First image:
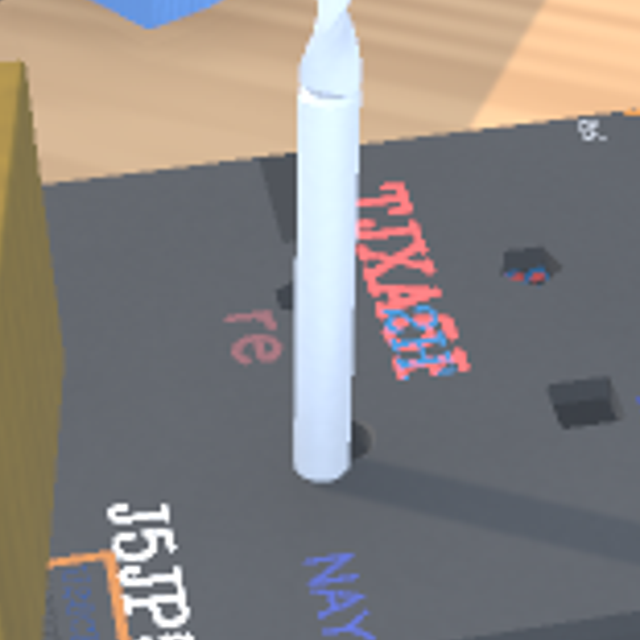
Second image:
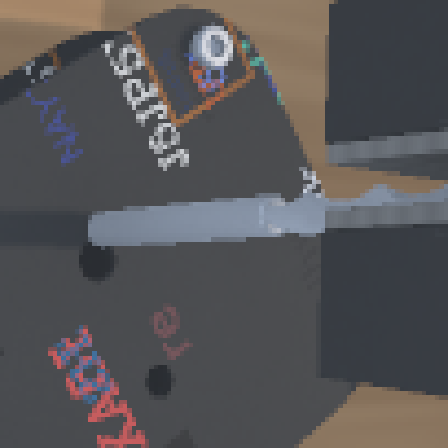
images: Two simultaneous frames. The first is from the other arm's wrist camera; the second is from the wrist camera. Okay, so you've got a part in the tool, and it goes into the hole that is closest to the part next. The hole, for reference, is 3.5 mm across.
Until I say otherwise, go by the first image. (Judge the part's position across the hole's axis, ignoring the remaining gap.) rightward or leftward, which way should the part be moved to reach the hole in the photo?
rightward
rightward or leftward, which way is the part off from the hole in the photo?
leftward
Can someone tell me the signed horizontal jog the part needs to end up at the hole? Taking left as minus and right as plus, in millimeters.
+1.2 mm
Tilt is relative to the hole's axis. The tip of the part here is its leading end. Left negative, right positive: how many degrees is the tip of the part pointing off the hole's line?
-2.0°
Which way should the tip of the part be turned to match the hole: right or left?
Right
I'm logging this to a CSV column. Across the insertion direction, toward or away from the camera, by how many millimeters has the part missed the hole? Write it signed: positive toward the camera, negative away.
2.5
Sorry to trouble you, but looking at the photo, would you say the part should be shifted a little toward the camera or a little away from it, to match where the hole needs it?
away
